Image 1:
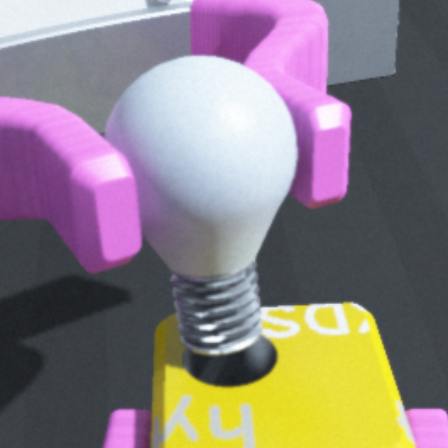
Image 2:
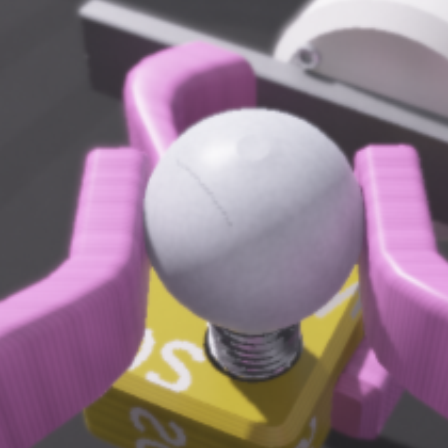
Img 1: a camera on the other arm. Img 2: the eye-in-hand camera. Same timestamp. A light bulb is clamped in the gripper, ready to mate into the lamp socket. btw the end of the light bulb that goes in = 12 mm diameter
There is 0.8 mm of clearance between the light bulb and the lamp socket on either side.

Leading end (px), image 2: (254, 342)
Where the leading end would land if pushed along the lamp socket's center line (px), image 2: (255, 353)
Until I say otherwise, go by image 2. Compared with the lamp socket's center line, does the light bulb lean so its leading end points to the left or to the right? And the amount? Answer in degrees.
0 deg
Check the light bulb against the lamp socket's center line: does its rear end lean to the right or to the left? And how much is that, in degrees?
0 deg
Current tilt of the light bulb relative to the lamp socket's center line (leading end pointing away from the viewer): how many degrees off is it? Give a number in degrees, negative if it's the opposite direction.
8
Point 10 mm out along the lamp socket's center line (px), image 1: (227, 297)
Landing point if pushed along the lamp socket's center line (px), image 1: (222, 349)
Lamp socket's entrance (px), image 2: (253, 342)
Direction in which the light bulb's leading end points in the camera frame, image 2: [0.00, 0.68, 0.74]
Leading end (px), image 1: (221, 335)
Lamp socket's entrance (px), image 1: (230, 356)
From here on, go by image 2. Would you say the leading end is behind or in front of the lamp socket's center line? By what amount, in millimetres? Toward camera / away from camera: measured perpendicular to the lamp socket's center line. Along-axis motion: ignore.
In front, 2.0 mm
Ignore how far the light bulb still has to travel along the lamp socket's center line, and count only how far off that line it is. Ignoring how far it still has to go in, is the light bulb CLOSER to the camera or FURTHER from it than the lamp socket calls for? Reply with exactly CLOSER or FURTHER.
CLOSER
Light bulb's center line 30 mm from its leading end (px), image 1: (196, 126)
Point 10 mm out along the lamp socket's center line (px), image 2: (252, 293)
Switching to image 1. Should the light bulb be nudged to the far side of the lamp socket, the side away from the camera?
No
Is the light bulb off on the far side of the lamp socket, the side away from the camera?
Yes
